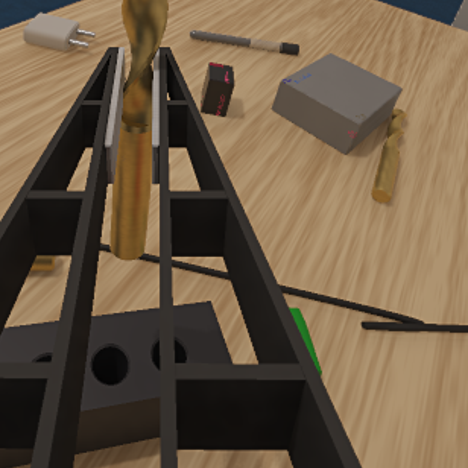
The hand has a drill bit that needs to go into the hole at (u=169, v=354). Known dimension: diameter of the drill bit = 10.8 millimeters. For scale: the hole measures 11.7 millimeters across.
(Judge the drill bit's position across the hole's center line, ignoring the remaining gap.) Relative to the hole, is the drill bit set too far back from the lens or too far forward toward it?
Too far back from the lens, 2.1 mm.
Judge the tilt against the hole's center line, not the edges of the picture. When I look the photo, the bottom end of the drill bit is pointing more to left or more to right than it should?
right
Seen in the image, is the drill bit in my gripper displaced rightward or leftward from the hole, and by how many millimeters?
Leftward, 21.3 mm
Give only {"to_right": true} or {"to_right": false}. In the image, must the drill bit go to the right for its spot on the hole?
{"to_right": true}
